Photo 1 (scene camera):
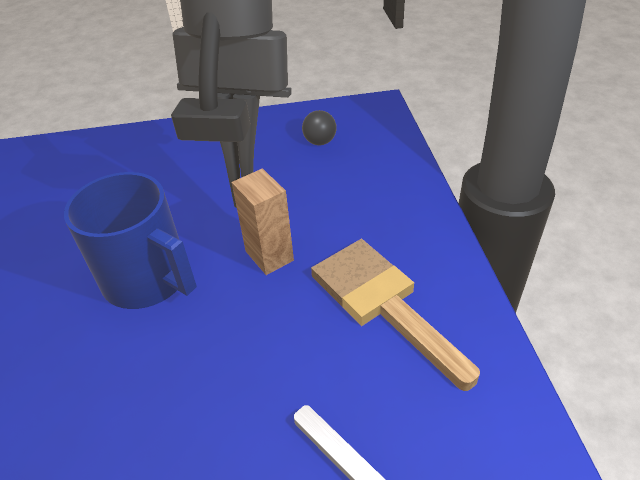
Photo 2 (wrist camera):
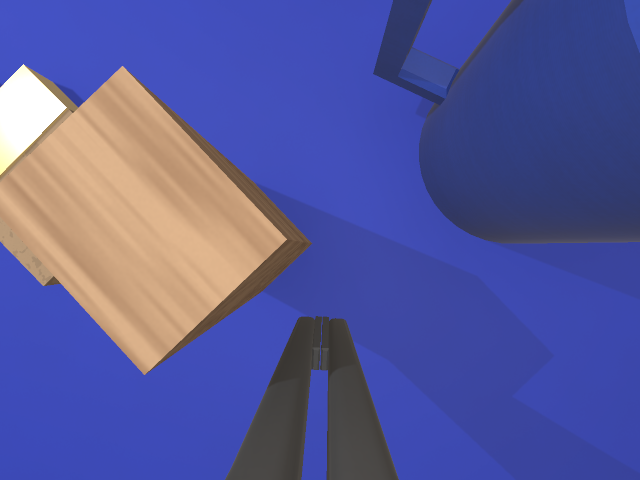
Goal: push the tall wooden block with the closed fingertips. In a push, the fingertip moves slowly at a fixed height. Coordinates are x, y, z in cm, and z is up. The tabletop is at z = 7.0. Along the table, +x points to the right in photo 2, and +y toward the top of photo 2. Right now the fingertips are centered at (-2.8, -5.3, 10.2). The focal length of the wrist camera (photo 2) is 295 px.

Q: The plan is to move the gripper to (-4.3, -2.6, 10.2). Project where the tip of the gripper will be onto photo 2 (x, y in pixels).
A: (276, 245)

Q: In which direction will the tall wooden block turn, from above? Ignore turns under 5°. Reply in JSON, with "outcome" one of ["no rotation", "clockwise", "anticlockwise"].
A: {"outcome": "anticlockwise"}
